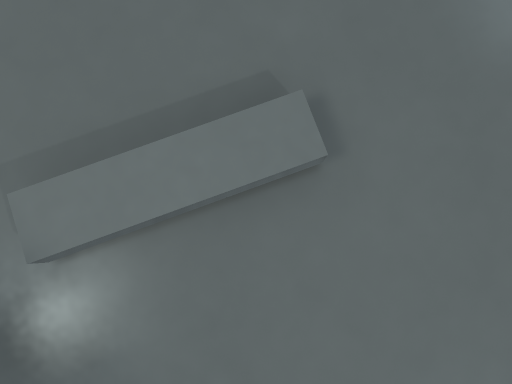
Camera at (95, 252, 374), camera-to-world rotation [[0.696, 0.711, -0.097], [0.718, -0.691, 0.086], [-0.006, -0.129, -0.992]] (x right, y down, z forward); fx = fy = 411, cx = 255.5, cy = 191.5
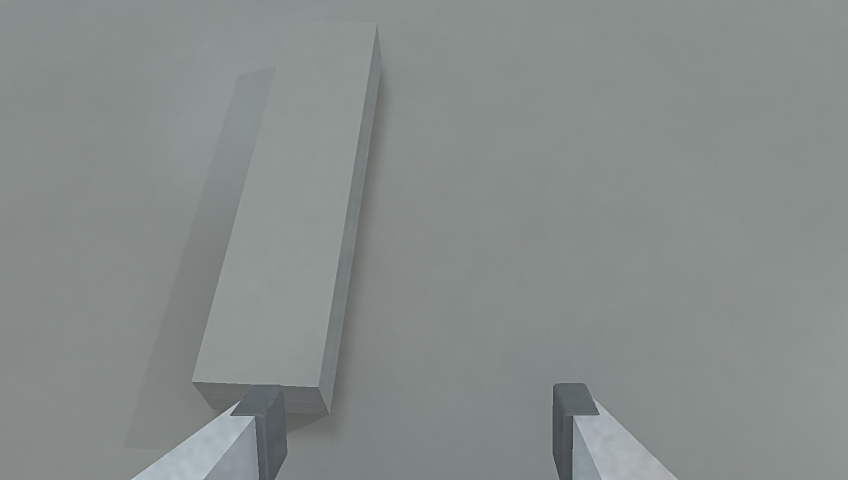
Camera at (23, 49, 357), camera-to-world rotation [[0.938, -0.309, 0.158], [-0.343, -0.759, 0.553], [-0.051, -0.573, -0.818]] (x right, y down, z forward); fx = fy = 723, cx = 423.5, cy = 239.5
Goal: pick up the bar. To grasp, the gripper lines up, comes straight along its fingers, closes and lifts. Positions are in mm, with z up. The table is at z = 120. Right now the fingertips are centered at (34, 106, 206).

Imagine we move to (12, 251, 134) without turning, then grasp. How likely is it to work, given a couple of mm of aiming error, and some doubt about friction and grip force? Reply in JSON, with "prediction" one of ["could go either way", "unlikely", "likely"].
{"prediction": "unlikely"}

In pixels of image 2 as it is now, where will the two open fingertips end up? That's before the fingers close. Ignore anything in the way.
(184, 186) and (326, 183)

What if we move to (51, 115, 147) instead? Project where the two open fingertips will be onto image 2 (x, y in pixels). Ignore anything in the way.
(375, 450) and (572, 450)

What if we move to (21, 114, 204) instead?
(223, 415) and (482, 415)
